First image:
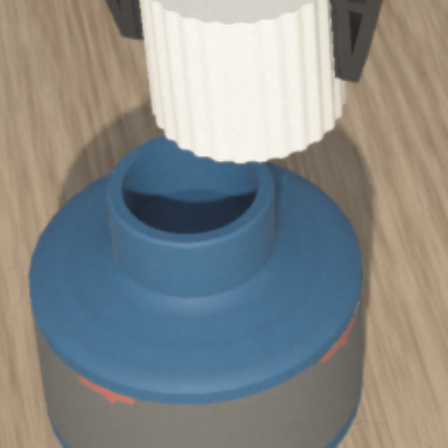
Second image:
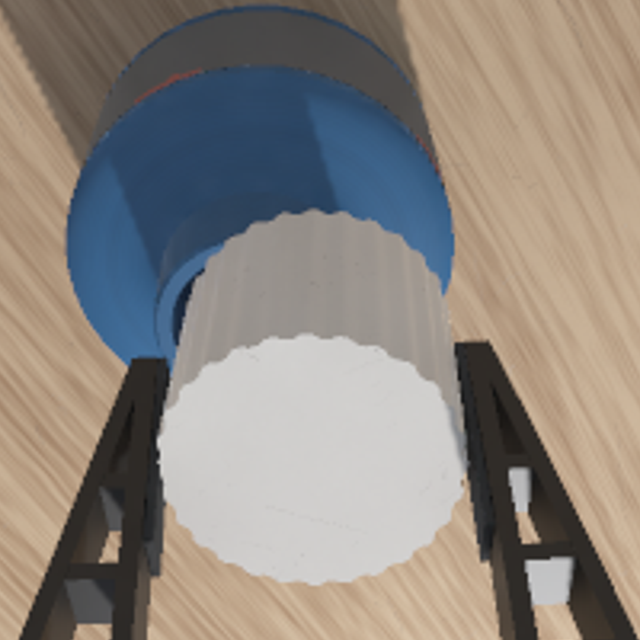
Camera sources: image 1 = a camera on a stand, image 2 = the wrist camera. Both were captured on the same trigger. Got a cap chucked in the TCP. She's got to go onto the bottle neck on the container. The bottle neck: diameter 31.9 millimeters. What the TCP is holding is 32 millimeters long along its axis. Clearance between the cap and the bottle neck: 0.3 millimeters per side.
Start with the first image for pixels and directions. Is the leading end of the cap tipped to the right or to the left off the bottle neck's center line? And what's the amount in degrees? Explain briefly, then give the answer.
Leading end at (249, 99)
20 mm back along its center line: (242, 14)
If it were straight, that would be at (245, 18)
The difference has a component of 2.6 px to the left
At about 5.49 px/mm, that's 2.6 / 5.49 = 0.5 mm
Its rear end leans asin(0.5 / 20) = 1° that way, so its leading end points to the right
Final answer: 1 degree right

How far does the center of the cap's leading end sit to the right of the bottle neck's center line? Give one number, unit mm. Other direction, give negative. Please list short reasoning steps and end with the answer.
Leading end at (249, 99), bottle neck at (190, 185)
Gap along the axis ≈ 16.2 mm
Pushed straight on, it lands at (252, 161)
Its miss has a component of 63.4 px to the right
Scale that way ≈ 5.22 px/mm
Offset = 63.4 / 5.22 = 12.1 mm
Final answer: 12.1

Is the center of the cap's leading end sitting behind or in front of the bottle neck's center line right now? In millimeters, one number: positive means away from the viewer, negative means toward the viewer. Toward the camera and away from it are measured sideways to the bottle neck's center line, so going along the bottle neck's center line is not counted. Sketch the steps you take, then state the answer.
The first image: leading end at (249, 99), bottle neck at (190, 185)
The second image: leading end at (317, 329), bottle neck at (256, 327)
Let g be the gap along the axis, d the offset away from the first image's camera, and s the offset to the right in the first image
s ≈ 12.1 mm
In the first image it looks 15.3 mm out along the axis: 0.72 g + 0.7 d - 0.01 s = 15.3
In the second image it looks 0.0 mm out along the axis: 0.54 g - 0.76 d - 0.37 s = 0.0
Solving: g = 16.1 mm, d = 5.5 mm
Final answer: 5.5

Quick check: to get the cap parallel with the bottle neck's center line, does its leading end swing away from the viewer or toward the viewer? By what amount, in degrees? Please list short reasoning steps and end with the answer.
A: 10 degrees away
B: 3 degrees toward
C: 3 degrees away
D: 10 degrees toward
If it were straight, the cap would be seen about 48° from end-on
It's seen about 51° from end-on
Its rear end leans 51 - 48 = 3° away from the viewer, so its leading end points toward the viewer
Final answer: C

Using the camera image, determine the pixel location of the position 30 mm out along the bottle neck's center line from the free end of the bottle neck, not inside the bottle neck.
(181, 67)

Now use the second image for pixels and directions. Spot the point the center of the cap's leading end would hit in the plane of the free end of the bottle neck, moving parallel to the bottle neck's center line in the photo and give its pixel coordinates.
(315, 271)

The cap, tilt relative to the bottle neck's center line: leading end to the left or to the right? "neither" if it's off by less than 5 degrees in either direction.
neither

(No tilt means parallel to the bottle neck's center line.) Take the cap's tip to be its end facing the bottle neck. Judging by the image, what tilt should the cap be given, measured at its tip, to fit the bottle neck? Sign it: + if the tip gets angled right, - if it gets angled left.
-2°
